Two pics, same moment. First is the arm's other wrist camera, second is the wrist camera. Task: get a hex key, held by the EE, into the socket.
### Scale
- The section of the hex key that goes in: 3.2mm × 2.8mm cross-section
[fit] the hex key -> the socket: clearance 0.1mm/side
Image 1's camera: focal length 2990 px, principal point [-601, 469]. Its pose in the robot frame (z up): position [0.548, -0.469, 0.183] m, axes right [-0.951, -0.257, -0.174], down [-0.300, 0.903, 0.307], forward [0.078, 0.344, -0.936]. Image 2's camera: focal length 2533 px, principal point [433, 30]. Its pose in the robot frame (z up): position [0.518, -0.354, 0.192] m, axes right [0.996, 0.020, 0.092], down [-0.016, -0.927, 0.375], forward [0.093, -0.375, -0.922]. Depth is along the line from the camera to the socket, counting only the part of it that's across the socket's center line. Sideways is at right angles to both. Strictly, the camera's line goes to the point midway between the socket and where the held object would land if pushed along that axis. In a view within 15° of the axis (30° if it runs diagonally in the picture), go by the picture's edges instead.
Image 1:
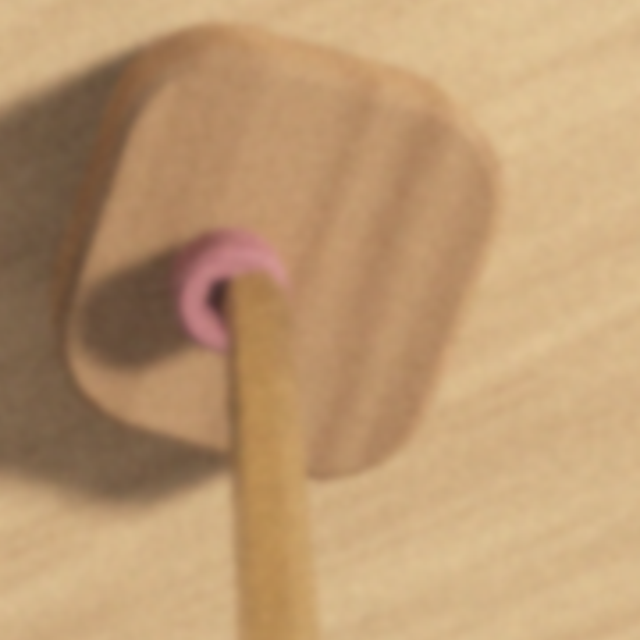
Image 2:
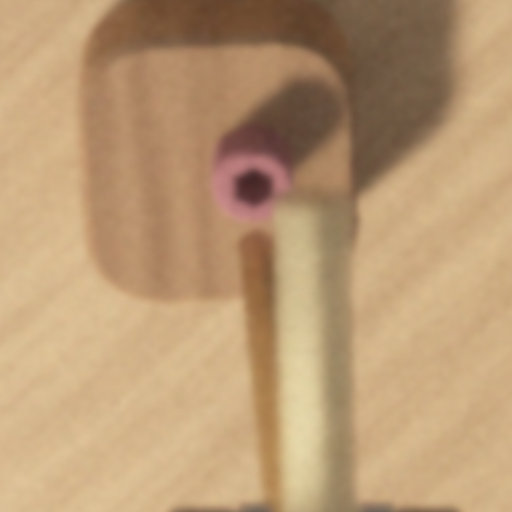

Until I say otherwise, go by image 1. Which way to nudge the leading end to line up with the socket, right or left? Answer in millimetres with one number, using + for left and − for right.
1.2
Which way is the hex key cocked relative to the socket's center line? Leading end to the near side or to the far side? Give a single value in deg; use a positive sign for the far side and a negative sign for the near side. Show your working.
If it were straight, the hex key would be seen about 16° from end-on
It's seen about 23° from end-on
Its rear end leans 23 - 16 = 7° to the far side, so its leading end points to the near side
=> -7
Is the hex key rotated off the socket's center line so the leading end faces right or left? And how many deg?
6° right
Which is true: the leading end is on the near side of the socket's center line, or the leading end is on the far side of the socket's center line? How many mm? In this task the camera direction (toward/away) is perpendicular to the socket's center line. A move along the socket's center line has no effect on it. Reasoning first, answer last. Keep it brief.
Image 1: leading end at [255, 294], socket at [233, 302]
Image 2: leading end at [257, 249], socket at [253, 187]
Let g be the gap along the axis, d the offset away from image 1's camera, and s the offset to the right in image 1
s ≈ 1.2 mm
In image 1 it looks -0.1 mm out along the axis: 0.27 g + 0.96 d - 0.01 s = -0.1
In image 2 it looks 4.3 mm out along the axis: 0.43 g - 0.73 d + 0.52 s = 4.3
Solving: g = 5.7 mm, d = -1.7 mm
=> 1.7 mm to the near side
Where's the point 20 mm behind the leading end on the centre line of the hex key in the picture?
[267, 469]
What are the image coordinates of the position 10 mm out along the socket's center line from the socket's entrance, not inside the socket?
[250, 354]
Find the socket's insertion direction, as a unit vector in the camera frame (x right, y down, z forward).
[0.17, -0.31, 0.94]
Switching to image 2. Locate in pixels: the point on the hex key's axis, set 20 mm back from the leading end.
[269, 346]
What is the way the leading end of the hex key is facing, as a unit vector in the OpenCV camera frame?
[-0.11, -0.22, 0.97]
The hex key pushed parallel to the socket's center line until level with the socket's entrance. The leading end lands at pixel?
[255, 213]
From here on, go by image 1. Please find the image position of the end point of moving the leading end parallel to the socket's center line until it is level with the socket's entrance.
[245, 266]
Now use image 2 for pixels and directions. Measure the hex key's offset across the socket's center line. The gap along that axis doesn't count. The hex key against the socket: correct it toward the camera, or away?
toward the camera
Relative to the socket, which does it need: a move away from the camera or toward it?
toward
